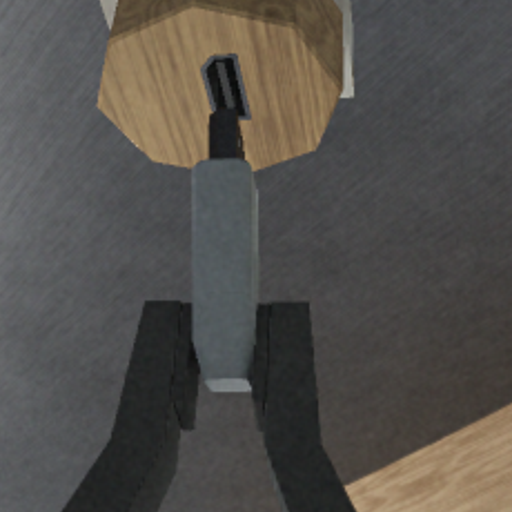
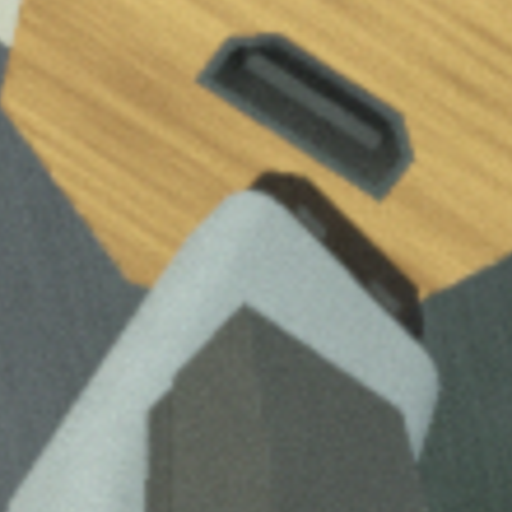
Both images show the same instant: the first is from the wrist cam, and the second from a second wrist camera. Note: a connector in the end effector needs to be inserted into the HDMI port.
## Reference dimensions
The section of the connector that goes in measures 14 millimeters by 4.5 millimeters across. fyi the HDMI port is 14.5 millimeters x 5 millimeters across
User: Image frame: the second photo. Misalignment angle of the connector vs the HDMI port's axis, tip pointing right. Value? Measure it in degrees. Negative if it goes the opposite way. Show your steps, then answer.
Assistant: Tip at (340, 251)
10 mm back along its center line: (302, 328)
If it were straight, that would be at (343, 356)
The difference has a component of 39.9 px left
At about 16.68 px/mm, that's 39.9 / 16.68 = 2.4 mm
Its back end leans asin(2.4 / 10) = 14° that way, so its tip points right
=> 14
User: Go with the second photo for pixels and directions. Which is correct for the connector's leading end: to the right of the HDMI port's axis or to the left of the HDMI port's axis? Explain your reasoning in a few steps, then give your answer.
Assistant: Tip at (340, 251), HDMI port at (313, 107)
Gap along the axis ≈ 11.7 mm
Pushed straight in, it lands at (337, 147)
Its miss has a component of 22.6 px right
Scale that way ≈ 14.0 px/mm
Offset = 22.6 / 14.0 = 1.6 mm
=> right
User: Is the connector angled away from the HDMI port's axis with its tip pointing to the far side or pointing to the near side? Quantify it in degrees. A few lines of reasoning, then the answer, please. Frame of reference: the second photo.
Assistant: Tip at (340, 251)
10 mm back along its center line: (302, 328)
If it were straight, that would be at (343, 356)
The difference has a component of 22.8 px to the near side
At about 14.64 px/mm, that's 22.8 / 14.64 = 1.6 mm
Its back end leans asin(1.6 / 10) = 9° that way, so its tip points to the far side
=> far side, 9°
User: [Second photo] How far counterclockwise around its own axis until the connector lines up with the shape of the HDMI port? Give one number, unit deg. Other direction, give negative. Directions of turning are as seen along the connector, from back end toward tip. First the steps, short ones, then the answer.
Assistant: Across its tip, its midline runs from (261, 171) to (421, 332)
Matched to the HDMI port, that would run from (256, 177) to (426, 327)
So it's rolled about 5° clockwise
=> 5
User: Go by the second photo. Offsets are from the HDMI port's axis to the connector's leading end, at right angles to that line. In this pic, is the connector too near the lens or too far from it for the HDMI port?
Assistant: Too far
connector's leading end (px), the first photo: (226, 126)
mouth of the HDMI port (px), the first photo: (225, 88)
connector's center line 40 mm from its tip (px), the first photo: (228, 374)
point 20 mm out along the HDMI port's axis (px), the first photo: (216, 179)
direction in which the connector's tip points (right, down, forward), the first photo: [-0.05, -0.92, 0.38]
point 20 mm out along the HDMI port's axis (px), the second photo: (315, 291)
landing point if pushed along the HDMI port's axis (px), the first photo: (231, 75)
